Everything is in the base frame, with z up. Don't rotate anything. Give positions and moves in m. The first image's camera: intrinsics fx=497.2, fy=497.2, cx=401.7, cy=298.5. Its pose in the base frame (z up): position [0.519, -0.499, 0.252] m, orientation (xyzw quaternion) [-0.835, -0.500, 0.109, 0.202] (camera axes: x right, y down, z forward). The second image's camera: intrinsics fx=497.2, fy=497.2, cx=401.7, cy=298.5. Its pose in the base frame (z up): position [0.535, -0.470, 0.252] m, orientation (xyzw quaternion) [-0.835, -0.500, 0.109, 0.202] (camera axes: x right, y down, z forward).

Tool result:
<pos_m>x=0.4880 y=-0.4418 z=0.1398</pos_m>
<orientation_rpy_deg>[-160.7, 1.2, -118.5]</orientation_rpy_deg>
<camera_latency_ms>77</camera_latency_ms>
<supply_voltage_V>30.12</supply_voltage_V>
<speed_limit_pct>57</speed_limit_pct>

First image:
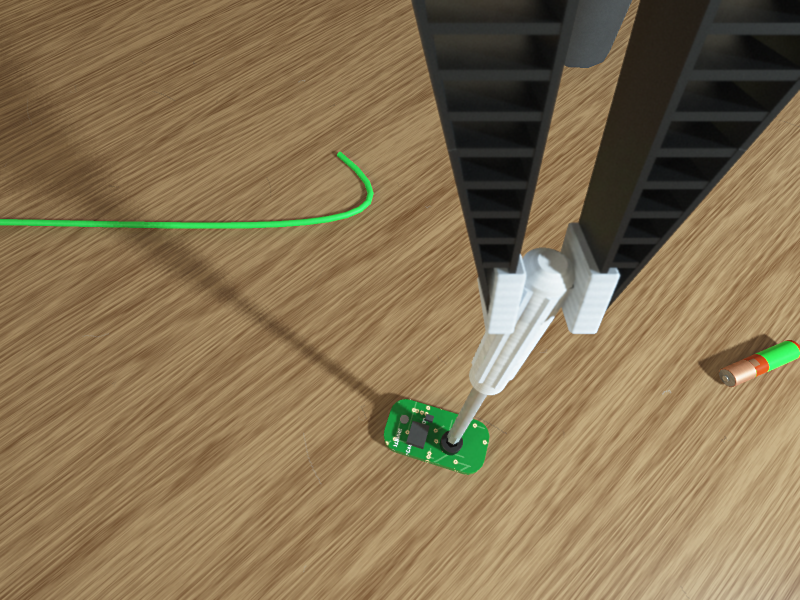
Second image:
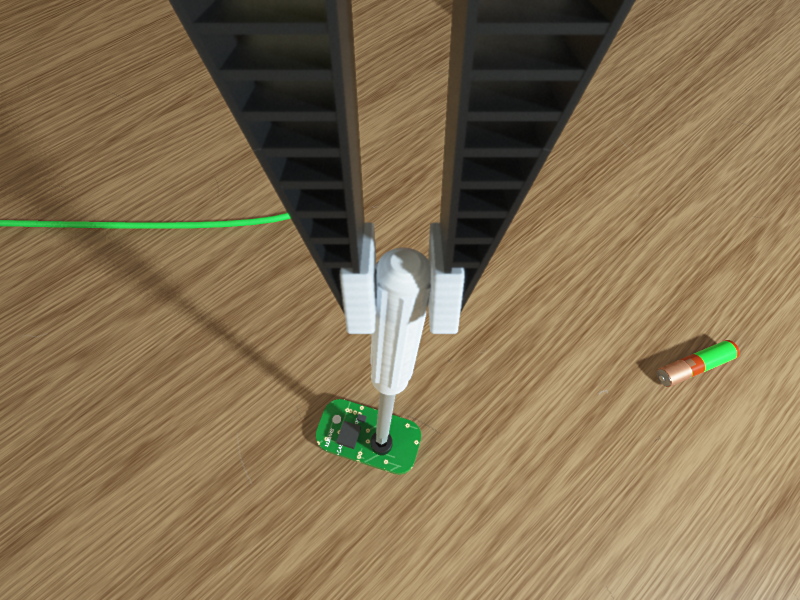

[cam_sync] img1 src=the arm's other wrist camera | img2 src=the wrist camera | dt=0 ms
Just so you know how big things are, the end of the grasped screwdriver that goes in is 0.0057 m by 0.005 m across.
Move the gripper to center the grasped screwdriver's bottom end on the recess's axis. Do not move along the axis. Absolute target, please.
x=0.4885 y=-0.4422 z=0.1398
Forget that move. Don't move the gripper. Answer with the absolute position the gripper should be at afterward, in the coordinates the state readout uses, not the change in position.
x=0.4880 y=-0.4418 z=0.1398
